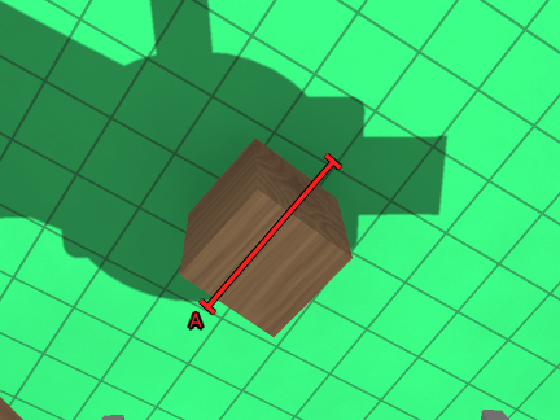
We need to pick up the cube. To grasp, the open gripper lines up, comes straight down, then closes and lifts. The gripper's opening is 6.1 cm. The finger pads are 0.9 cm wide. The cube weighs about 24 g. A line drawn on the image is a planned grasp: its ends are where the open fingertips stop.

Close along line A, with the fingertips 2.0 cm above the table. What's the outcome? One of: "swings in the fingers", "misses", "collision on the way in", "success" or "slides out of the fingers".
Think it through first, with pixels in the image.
Open fingertips: (207, 306) and (333, 161)
Way in: clear.
The fingers overlap it by 1.4 cm from their tips.
Width at the pads: 3.3 cm
Once gripped, the pads press on it head-on.
Weight: about 24 g
Center of mass: (264, 234), 0.0 cm horizontally from the middle of where it's gripped
The pads can hold that.
Answer: success
